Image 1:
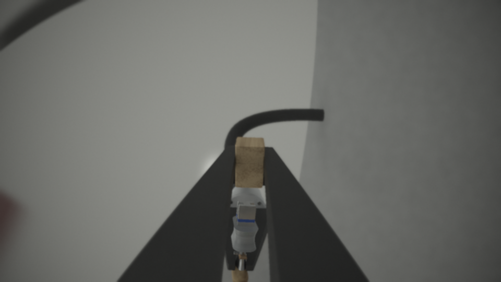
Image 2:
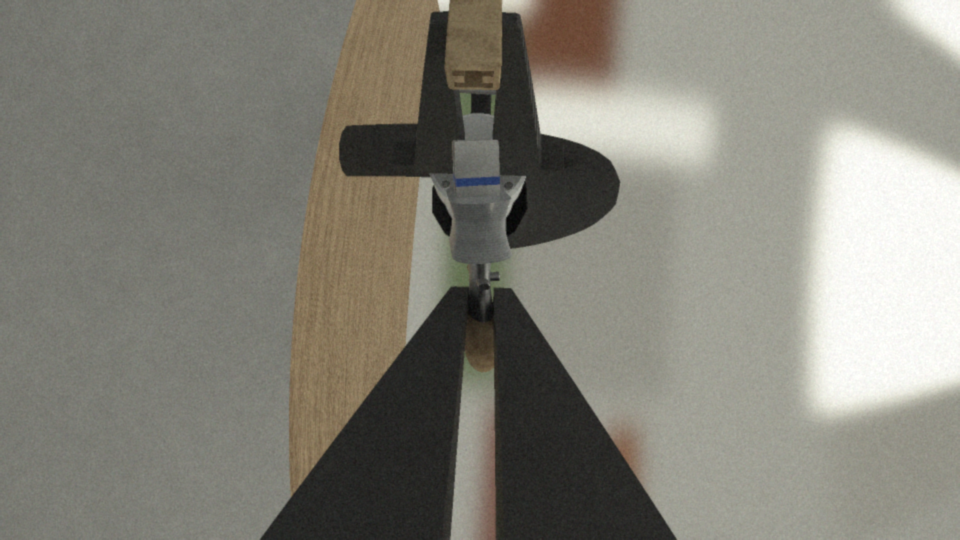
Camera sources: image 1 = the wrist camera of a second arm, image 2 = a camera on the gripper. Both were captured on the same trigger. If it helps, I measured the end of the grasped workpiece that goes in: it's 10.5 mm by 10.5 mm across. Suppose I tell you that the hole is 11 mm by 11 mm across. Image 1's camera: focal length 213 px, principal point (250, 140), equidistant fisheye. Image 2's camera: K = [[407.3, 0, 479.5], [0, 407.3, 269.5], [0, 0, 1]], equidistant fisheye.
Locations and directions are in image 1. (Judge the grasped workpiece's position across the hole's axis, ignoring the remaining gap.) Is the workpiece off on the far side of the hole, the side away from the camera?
Yes
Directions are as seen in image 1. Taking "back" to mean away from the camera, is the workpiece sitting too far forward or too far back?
too far back
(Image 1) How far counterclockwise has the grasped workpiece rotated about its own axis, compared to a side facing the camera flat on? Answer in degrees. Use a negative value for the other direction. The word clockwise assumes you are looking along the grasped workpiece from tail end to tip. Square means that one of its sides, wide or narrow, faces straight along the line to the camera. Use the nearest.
-9
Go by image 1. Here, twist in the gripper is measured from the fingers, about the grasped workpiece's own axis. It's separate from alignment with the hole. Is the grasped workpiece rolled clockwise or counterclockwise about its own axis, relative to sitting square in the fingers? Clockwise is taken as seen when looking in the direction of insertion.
Clockwise
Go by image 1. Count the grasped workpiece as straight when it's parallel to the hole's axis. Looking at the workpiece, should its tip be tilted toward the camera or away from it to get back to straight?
toward
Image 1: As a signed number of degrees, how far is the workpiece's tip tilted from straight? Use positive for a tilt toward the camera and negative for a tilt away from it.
-19°
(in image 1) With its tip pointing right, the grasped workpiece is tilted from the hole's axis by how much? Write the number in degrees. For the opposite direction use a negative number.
+4
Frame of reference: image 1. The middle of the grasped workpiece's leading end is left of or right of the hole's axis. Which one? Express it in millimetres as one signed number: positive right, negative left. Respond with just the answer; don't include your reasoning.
-1.0
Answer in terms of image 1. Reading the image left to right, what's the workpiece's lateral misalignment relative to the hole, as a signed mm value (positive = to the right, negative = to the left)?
-1.0 mm
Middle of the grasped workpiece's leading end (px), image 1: (246, 203)
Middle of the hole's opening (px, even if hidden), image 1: (249, 181)
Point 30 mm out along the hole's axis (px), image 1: (247, 221)
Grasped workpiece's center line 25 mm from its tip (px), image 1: (243, 238)
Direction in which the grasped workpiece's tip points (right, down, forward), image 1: [0.09, -1.00, 0.00]
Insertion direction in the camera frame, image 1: [0.03, -0.94, -0.33]
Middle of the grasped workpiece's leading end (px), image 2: (474, 140)
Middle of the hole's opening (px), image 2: (473, 79)
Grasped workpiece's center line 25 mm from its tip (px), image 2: (477, 235)
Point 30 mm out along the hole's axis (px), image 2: (469, 184)
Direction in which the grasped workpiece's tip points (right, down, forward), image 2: [-0.04, -0.94, -0.35]
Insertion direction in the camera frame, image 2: [0.03, -1.00, -0.02]
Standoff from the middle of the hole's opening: 19.7 mm
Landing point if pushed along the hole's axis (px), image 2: (476, 70)
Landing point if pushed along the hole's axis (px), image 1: (247, 176)
